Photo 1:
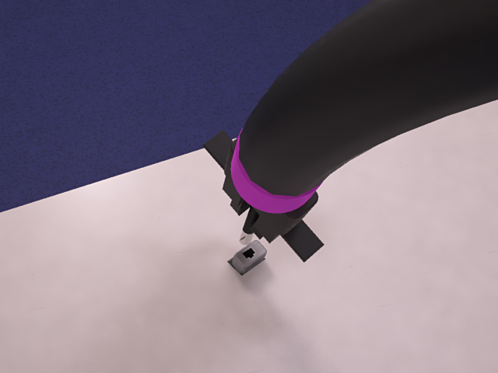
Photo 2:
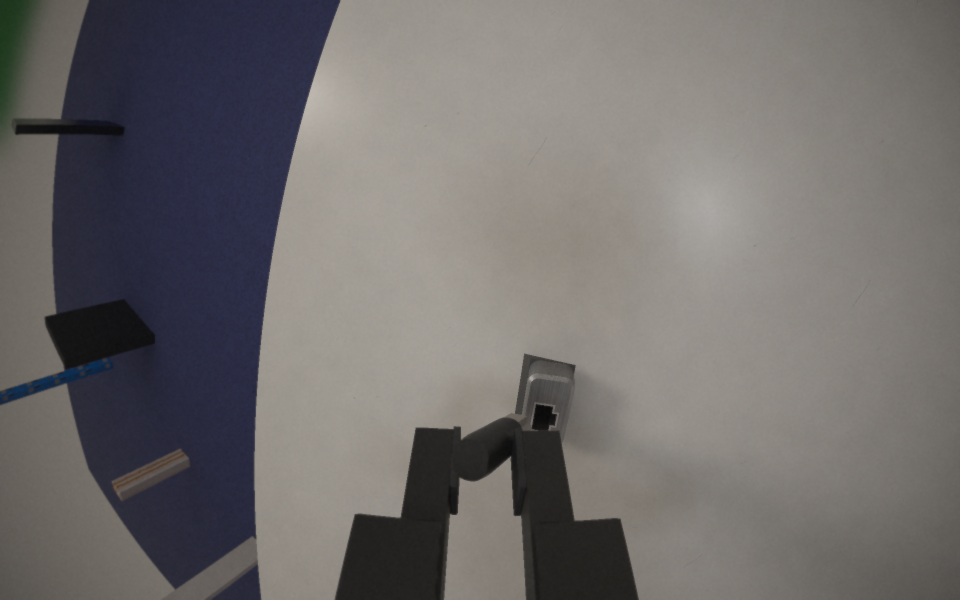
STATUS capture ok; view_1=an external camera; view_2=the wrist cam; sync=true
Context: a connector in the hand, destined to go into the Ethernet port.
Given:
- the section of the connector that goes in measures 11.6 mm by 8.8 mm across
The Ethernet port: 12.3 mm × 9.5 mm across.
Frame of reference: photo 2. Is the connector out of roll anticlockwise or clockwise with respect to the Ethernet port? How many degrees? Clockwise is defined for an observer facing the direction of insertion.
anticlockwise, 2.9°

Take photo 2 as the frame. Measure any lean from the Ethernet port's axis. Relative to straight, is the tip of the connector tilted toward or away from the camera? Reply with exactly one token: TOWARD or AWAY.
AWAY

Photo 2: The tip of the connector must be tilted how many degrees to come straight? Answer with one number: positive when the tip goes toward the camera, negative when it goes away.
+17.9°

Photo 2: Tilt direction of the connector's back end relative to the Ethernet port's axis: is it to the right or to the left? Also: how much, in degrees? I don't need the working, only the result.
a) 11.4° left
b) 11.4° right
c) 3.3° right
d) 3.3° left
a

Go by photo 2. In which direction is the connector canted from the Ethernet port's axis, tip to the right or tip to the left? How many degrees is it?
right, 11.4°

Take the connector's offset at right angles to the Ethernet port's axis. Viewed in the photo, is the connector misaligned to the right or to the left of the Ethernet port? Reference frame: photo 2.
Left

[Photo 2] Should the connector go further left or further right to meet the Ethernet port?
right

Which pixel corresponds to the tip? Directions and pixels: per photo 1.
(244, 241)

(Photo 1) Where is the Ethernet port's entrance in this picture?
(248, 253)

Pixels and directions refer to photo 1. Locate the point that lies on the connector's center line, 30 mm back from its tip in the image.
(252, 219)

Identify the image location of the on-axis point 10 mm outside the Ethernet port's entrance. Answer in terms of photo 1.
(250, 248)

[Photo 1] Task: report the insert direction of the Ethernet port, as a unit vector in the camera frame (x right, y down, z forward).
[-0.21, 0.57, 0.80]

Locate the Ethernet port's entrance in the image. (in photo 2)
(542, 418)

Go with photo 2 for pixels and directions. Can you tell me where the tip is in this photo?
(517, 428)

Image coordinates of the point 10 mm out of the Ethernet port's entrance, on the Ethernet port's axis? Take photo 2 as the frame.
(541, 429)

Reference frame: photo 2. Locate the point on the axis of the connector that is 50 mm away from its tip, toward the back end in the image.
(473, 458)

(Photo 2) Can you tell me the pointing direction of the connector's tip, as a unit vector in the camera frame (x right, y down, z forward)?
[0.35, 0.13, 0.93]

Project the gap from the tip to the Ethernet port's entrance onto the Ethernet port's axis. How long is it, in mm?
10.9 mm

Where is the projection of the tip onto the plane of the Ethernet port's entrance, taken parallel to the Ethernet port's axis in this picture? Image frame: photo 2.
(519, 415)

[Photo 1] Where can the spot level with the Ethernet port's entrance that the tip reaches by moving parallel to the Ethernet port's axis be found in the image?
(242, 246)

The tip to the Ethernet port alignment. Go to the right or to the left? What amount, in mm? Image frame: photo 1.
right, 8.5 mm
